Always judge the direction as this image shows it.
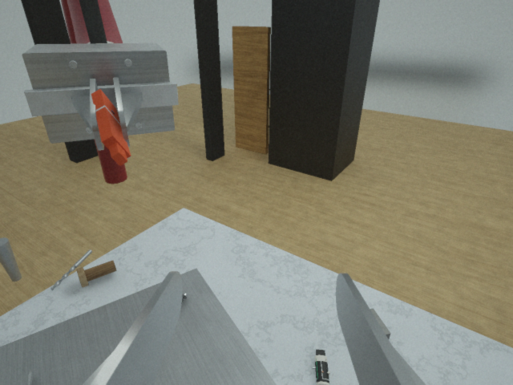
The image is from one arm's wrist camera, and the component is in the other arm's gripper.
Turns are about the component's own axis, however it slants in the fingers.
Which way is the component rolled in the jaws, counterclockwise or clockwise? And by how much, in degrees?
Counterclockwise, 25°
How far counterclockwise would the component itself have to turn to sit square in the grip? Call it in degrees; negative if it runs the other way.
-25
